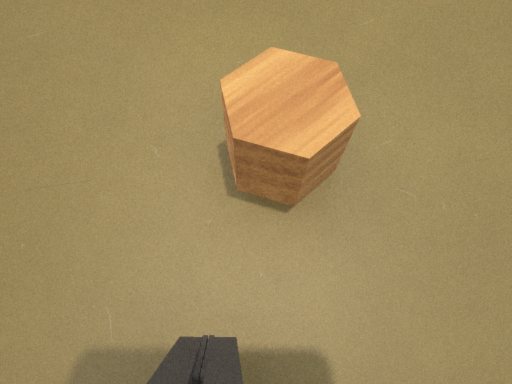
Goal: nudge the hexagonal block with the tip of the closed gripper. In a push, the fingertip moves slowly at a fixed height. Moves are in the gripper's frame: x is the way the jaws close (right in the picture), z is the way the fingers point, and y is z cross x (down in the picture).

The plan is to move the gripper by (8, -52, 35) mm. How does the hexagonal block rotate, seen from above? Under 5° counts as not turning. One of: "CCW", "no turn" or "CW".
CW

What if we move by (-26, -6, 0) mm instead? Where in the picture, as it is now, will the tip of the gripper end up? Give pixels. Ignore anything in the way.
(100, 326)

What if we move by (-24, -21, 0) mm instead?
(108, 269)

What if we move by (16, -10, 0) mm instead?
(273, 314)
